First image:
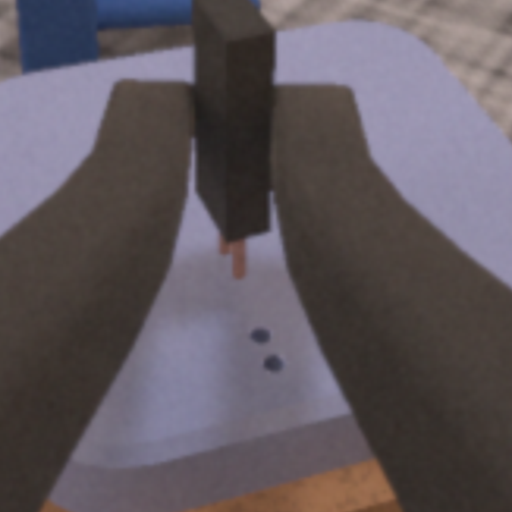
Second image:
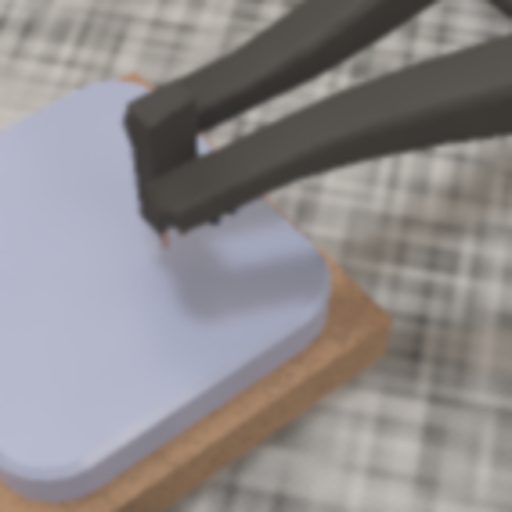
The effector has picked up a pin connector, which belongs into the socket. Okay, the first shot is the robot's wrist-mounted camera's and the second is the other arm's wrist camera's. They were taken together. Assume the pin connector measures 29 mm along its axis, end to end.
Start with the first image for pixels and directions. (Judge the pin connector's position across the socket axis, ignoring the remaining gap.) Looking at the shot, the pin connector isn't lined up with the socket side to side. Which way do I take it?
Right

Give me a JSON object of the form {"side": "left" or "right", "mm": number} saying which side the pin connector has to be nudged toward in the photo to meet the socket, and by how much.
{"side": "right", "mm": 3.6}

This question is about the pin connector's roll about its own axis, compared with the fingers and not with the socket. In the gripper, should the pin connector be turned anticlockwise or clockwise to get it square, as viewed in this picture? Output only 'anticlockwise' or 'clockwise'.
clockwise

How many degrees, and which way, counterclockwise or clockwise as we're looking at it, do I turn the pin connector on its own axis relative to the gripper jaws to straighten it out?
23.3 degrees clockwise

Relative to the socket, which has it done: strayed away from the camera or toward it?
away

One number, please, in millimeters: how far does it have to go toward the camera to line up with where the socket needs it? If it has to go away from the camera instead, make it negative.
+9.0 mm
